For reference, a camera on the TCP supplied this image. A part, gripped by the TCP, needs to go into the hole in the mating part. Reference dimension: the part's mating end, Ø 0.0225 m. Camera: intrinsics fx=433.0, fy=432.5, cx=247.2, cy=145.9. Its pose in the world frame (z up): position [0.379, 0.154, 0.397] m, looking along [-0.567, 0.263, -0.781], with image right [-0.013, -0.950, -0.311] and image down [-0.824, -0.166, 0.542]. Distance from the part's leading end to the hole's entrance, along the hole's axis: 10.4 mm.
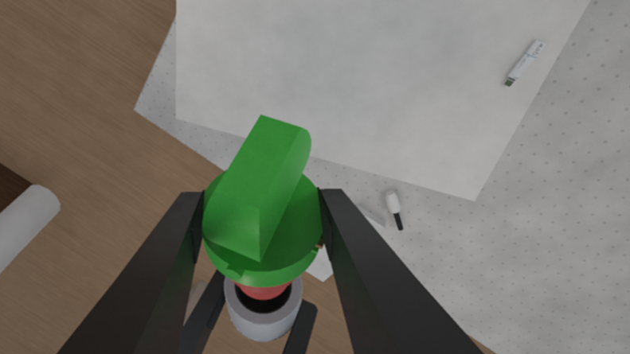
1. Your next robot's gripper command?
It's lined up and straight, so slide it straight in.
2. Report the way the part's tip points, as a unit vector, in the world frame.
[-0.96, 0.07, -0.28]
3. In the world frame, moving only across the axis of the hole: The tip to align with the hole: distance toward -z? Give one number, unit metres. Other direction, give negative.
-0.0003
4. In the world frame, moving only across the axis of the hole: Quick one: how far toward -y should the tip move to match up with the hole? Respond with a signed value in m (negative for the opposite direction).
0.0001
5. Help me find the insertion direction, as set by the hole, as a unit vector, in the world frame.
[-0.96, 0.07, -0.28]
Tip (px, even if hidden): (262, 274)
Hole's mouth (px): (263, 284)
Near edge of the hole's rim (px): (263, 311)
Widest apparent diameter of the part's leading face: 48 px
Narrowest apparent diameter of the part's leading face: 46 px
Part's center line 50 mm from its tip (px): (261, 214)
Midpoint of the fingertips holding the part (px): (261, 203)
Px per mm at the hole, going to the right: 2.3
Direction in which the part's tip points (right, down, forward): [0.04, 0.63, 0.78]
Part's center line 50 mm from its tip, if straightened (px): (261, 214)
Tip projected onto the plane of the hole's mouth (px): (263, 284)
